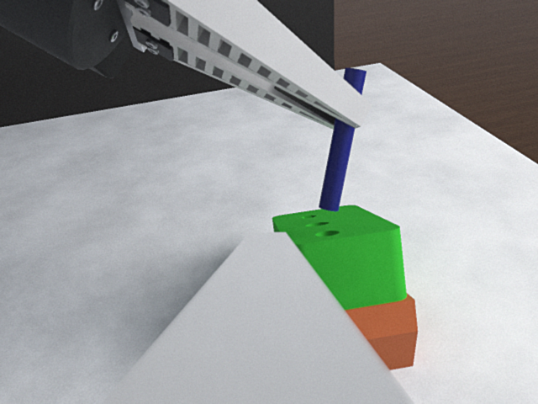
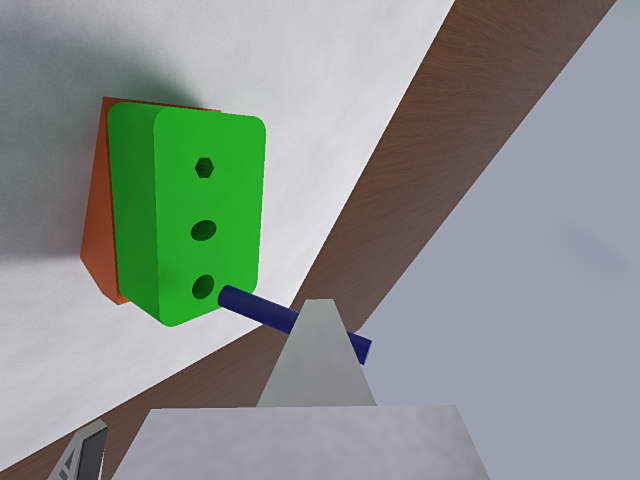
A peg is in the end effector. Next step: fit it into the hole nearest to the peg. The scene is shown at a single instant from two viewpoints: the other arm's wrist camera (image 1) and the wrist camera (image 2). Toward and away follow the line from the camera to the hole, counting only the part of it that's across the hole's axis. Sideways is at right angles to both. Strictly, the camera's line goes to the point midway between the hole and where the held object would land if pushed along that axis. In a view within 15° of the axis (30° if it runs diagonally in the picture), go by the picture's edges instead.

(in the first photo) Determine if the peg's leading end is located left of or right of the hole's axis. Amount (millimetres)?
right, 1.6 mm

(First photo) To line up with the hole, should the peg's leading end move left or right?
left

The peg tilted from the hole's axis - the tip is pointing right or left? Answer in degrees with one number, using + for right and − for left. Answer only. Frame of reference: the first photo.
-18

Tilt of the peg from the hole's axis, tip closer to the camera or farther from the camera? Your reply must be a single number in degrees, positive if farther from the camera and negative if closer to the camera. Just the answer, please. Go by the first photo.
3

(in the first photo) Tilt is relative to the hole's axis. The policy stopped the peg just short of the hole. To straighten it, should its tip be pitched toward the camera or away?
Its tip should be pitched toward the camera.
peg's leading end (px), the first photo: (328, 208)
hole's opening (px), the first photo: (327, 233)
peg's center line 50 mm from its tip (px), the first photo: (353, 84)
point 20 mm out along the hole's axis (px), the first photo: (321, 185)
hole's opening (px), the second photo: (203, 287)
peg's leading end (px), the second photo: (224, 295)
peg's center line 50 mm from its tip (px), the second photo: (352, 346)
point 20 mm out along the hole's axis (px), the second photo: (238, 306)
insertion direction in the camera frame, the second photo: [-0.79, -0.26, 0.55]
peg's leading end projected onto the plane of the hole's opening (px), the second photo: (207, 286)
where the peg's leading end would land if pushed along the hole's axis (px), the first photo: (331, 232)

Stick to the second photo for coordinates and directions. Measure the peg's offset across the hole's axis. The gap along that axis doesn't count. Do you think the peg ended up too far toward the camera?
No

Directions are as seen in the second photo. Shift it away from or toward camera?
Toward
